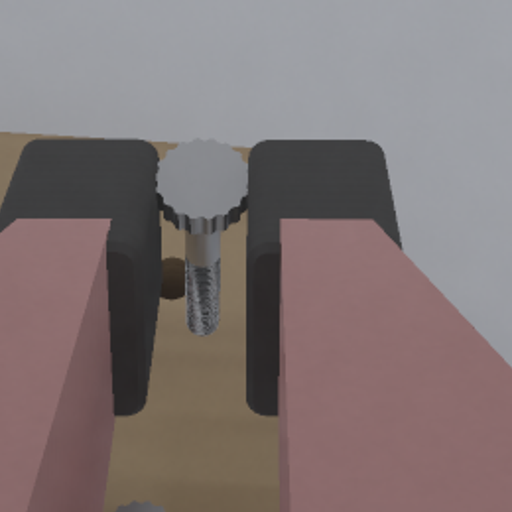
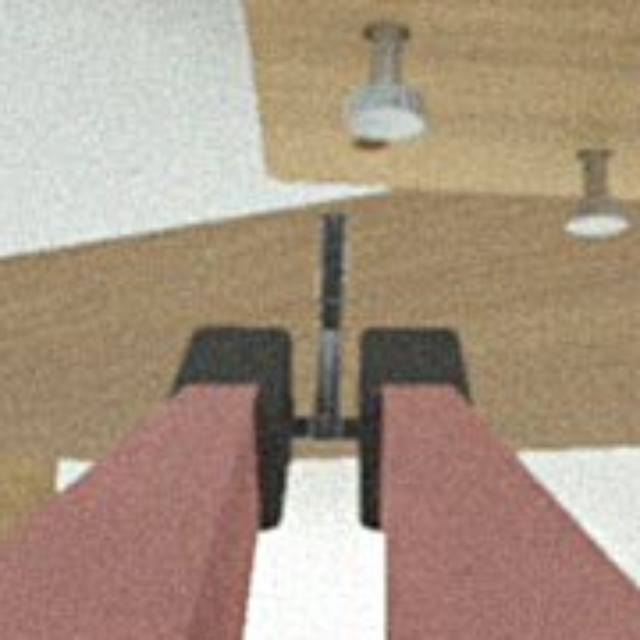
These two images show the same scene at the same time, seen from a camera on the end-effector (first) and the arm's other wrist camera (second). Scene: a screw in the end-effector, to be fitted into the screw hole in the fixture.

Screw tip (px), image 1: x=202, y=321
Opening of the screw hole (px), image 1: x=171, y=278
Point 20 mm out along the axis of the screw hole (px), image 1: x=164, y=195
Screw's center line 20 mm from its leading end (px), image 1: x=202, y=205
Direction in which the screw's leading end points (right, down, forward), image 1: [-0.05, 0.60, 0.80]
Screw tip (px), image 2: x=335, y=212
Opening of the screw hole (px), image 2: x=369, y=144
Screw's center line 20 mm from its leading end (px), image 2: x=327, y=400
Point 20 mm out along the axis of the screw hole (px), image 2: x=365, y=309
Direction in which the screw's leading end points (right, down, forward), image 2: [0.03, -0.99, 0.11]
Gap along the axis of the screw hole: 11.3 mm
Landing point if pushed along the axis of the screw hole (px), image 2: x=338, y=114
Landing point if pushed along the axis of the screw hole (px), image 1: x=204, y=360
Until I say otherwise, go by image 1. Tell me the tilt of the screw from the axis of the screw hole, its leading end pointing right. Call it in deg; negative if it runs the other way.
-1
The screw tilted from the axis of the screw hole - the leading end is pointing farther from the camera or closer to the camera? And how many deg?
Closer, 7 degrees
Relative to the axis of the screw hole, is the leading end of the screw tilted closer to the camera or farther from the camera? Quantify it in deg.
Closer, 7 degrees
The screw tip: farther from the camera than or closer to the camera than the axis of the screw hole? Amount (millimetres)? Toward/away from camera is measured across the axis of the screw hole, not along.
Closer, 8.7 mm
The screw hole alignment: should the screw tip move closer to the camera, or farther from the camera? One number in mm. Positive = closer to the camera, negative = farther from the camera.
-8.7
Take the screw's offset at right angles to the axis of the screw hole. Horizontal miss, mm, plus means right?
2.6 mm
